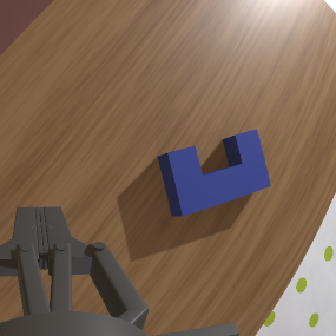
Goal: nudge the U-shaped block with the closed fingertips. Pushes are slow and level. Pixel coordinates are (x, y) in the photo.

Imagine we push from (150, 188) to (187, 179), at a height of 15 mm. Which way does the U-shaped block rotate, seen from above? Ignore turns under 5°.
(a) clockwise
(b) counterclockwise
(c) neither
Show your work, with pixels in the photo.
In the photo, it goes mostly right.
The center of mass is at (217, 175).
The push's line passes through the center of mass.
Pushing right, through the center of mass, slides it with almost no turn.
Answer: c
